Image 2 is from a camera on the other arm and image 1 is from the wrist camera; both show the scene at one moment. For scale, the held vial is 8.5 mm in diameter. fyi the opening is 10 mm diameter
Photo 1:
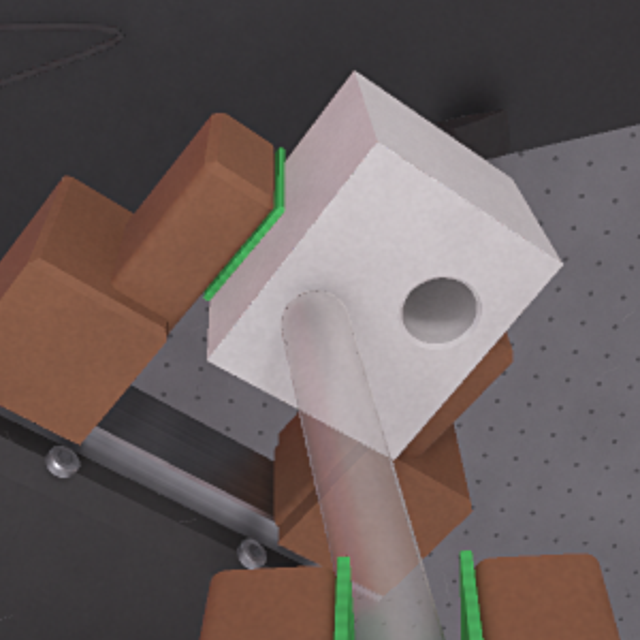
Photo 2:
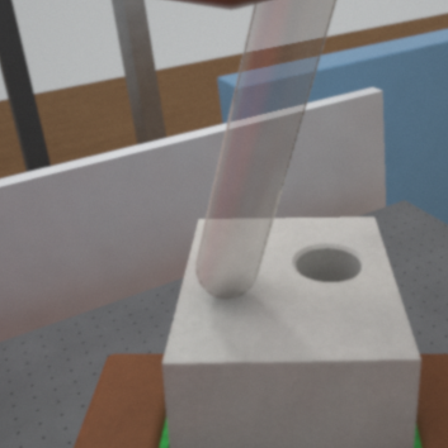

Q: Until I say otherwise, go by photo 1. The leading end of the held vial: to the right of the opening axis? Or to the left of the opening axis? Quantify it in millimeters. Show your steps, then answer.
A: Tip at (309, 301), opening at (440, 313)
Gap along the axis ≈ 0.4 mm
Pushed straight in, it lands at (309, 299)
Its miss has a component of 124.7 px left
Scale that way ≈ 7.84 px/mm
Offset = 124.7 / 7.84 = 15.9 mm
Answer: 15.9 mm left
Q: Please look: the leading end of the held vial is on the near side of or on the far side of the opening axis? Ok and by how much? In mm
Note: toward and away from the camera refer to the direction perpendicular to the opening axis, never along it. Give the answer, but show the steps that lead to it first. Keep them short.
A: Photo 1: tip at (309, 301), opening at (440, 313)
Photo 2: tip at (221, 289), opening at (328, 261)
Let g be the gap along the axis, d the offset away from photo 1's camera, and s the offset to the right in photo 1
s ≈ -15.9 mm
In photo 1 it looks -6.7 mm out along the axis: 0.54 g + 0.84 d + 0.09 s = -6.7
In photo 2 it looks -4.3 mm out along the axis: 0.85 g - 0.31 d + 0.42 s = -4.3
Solving: g = 0.4 mm, d = -6.5 mm
Answer: 6.5 mm to the near side
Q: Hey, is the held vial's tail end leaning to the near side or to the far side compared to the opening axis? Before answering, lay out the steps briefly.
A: If it were straight, the held vial would be seen about 30° from end-on
It's seen about 46° from end-on
Its tail end leans 46 - 30 = 16° to the far side, so its tip points to the near side
Answer: Far side
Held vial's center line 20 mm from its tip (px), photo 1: (341, 426)
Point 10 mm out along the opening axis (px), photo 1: (454, 356)
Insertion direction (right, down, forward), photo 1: [-0.14, -0.39, 0.91]
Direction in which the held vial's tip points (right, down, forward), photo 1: [-0.25, -0.60, 0.76]
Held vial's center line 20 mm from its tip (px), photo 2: (252, 168)
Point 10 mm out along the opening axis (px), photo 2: (330, 201)
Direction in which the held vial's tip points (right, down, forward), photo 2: [-0.24, 0.87, 0.44]
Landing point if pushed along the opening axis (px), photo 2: (221, 292)
